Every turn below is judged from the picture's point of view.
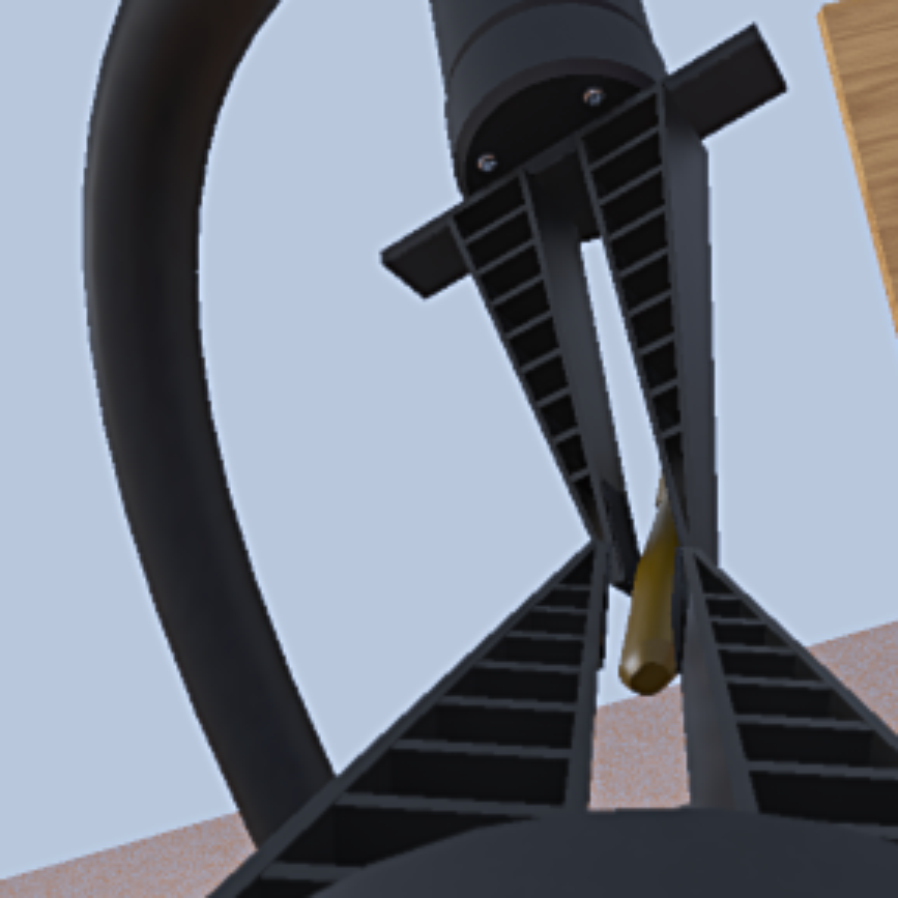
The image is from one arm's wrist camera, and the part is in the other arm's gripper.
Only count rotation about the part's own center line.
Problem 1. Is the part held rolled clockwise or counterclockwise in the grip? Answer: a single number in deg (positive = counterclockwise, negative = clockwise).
26
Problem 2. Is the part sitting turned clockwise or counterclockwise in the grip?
counterclockwise
